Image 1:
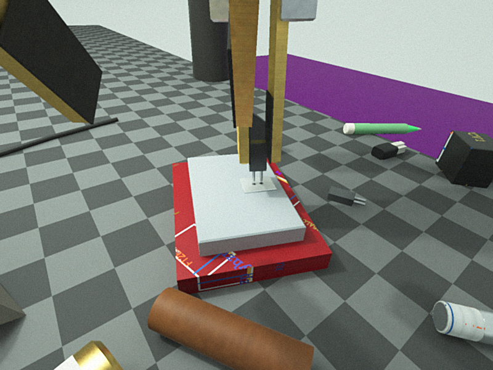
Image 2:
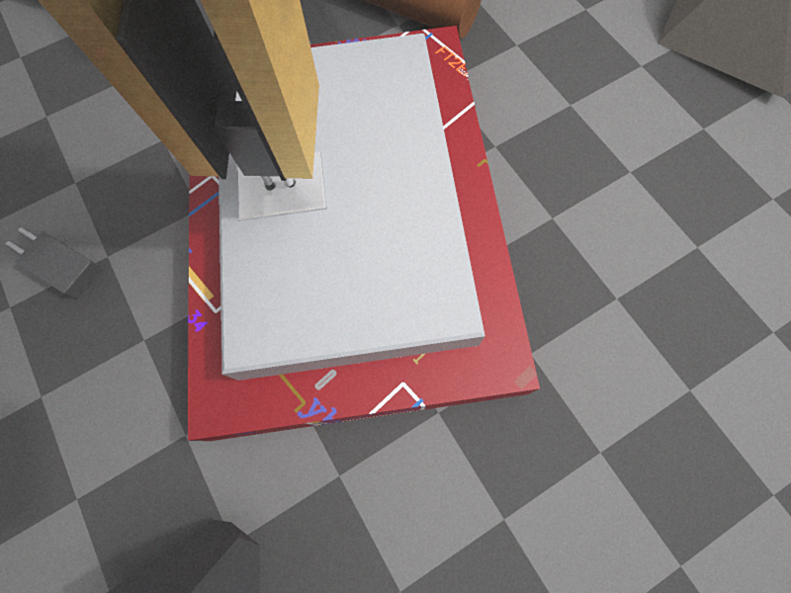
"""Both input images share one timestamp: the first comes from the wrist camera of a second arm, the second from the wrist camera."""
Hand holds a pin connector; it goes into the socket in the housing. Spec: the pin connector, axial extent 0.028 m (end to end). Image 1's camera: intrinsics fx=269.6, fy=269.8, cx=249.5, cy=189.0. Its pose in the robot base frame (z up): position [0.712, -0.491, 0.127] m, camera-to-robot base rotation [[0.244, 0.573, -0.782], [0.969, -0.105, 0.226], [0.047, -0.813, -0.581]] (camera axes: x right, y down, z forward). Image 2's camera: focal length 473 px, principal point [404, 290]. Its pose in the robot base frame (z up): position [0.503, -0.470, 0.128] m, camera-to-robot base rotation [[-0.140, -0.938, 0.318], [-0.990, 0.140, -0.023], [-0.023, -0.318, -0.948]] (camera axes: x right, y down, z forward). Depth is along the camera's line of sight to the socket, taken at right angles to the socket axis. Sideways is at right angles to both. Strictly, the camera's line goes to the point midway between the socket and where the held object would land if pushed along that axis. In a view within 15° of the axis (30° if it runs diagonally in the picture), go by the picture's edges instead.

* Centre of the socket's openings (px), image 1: [257, 183]
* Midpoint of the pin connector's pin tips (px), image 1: [257, 180]
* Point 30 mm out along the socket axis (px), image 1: [260, 142]
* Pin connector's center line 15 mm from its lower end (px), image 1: [257, 160]
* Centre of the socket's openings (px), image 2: [280, 183]
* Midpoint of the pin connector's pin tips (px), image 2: [278, 181]
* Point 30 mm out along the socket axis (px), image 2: [237, 99]
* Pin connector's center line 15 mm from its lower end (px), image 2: [262, 149]
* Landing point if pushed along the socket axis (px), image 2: [280, 185]
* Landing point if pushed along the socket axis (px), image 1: [257, 182]
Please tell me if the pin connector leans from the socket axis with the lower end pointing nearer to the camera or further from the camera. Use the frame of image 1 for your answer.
Nearer
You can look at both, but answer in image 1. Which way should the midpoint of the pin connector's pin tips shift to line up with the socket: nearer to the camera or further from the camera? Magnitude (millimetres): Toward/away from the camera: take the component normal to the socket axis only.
0.5 mm nearer
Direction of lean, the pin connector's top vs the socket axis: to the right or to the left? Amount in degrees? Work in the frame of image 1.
3° left
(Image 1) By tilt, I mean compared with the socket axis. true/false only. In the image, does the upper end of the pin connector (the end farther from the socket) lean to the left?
true
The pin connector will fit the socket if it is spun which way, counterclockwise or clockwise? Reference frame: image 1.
counterclockwise
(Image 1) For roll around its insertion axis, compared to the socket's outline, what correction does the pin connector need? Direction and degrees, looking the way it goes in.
Counterclockwise 9°
